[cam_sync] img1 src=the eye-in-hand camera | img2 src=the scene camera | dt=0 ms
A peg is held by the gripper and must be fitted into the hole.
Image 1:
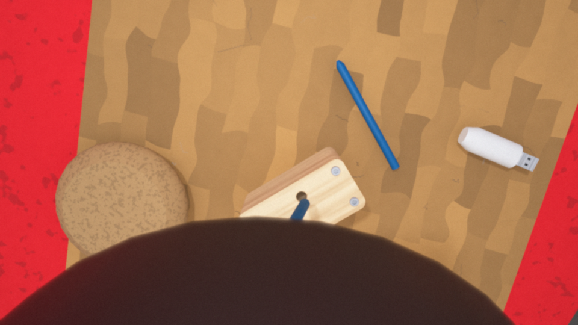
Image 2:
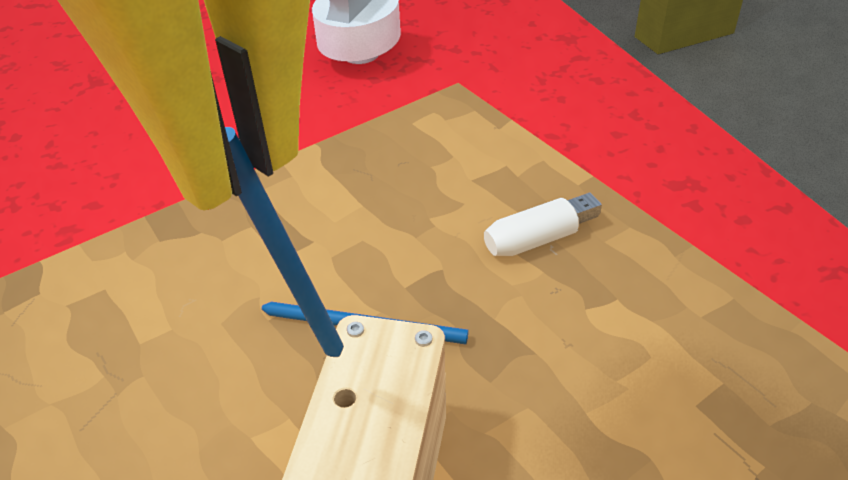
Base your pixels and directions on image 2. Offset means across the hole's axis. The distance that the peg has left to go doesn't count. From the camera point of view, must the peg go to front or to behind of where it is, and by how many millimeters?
To front, 2 mm
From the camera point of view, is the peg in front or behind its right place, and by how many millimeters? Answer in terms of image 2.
Behind, 2 mm
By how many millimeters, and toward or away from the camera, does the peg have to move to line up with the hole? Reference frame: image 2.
2 mm toward the camera.
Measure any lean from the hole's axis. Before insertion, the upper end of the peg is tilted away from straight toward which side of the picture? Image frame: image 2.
Left
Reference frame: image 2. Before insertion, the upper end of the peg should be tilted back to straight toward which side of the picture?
Right
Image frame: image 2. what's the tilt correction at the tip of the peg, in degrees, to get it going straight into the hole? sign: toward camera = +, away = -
+3°
